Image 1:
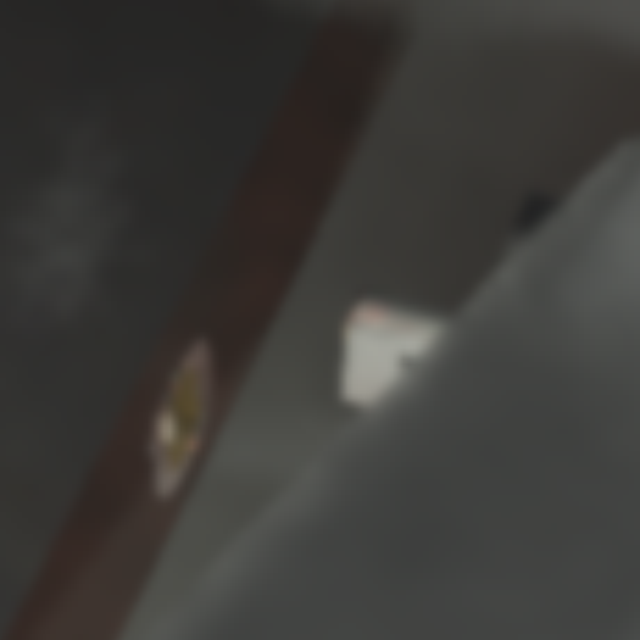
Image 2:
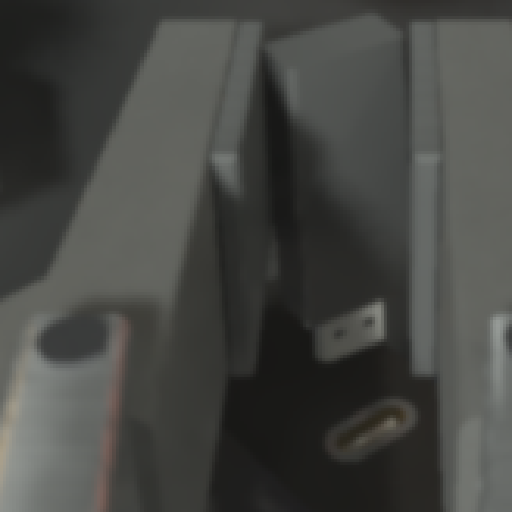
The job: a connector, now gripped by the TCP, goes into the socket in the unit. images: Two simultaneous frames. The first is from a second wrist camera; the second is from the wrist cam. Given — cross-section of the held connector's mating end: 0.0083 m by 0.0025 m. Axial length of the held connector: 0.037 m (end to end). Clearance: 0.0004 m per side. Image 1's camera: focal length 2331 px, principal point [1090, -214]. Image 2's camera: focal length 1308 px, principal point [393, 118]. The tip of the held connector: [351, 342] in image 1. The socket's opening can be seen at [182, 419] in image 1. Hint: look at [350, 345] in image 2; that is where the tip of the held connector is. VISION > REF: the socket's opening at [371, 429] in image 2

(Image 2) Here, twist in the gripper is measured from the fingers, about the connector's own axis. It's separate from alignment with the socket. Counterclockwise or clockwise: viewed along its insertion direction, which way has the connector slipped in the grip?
It has slipped counterclockwise in the grip.

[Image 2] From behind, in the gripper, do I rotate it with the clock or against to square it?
with

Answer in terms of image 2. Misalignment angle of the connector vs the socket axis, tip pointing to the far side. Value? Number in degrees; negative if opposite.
-1

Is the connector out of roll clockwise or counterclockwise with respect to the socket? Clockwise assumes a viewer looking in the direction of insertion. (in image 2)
clockwise

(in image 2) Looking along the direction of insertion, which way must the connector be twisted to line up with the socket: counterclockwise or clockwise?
counterclockwise

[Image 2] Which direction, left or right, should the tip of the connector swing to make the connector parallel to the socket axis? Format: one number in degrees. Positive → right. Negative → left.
-2

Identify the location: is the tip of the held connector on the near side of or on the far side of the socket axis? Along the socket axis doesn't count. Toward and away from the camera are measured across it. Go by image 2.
far side

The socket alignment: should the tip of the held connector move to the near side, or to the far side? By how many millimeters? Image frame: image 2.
7.4 mm to the near side
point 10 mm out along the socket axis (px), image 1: [387, 485]
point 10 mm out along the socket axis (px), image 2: [370, 356]
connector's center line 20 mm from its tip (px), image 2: [341, 191]
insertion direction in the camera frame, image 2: [0.00, 0.86, 0.51]
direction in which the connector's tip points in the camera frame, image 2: [0.03, 0.87, 0.50]
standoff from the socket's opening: 5.2 mm
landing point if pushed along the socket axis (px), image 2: [351, 381]
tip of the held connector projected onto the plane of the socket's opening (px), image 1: [250, 309]

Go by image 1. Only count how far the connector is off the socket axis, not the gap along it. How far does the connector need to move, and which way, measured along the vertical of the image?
5.7 mm toward the bottom

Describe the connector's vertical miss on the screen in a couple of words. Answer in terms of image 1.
Too far up
